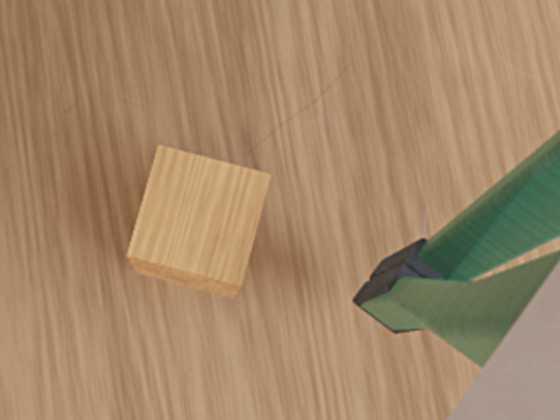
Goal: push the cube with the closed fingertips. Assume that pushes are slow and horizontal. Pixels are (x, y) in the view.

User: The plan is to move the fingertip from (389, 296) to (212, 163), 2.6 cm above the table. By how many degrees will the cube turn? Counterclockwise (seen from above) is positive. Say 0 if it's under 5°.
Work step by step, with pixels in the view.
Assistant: In the view, it goes mostly left.
The center of mass is at (198, 227). Projected to the push's height, it's at (199, 218).
The push's line passes above the center of mass.
Pushing left, above the center of mass, turns it counterclockwise.
Answer: 48
